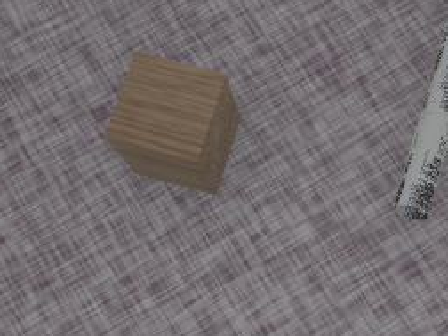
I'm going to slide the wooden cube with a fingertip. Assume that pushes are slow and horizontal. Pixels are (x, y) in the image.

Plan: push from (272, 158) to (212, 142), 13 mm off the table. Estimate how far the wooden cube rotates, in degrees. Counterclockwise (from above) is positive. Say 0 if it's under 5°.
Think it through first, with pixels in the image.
In the image, it goes mostly left.
The center of mass is at (177, 127). Projected to the push's height, it's at (181, 134).
The push's line passes through the center of mass.
Pushing left, through the center of mass, slides it with almost no turn.
Answer: 0
